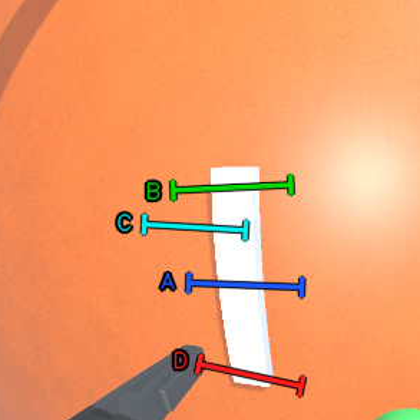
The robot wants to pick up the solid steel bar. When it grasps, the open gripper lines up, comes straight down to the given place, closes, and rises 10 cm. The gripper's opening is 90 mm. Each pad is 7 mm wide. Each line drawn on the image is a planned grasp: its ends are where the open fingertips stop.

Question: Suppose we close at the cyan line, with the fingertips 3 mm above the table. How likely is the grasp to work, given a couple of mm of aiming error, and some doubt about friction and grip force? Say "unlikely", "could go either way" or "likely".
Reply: unlikely
